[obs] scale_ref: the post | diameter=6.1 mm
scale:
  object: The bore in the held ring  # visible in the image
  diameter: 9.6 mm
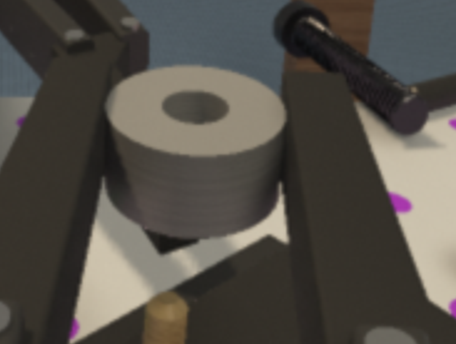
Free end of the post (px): (167, 297)
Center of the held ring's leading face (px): (192, 184)
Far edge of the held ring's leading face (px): (195, 138)
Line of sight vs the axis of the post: 56.1°
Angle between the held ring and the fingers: 90.0°
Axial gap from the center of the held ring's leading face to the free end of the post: 17.2 mm
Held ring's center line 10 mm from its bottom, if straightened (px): (198, 119)
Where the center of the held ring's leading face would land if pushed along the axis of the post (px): (181, 293)
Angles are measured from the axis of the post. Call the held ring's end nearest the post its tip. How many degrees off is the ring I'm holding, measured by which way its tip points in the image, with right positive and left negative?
2.7°
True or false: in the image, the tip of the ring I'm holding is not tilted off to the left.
True
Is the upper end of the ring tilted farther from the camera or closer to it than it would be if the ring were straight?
closer
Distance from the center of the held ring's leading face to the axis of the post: 2.3 mm
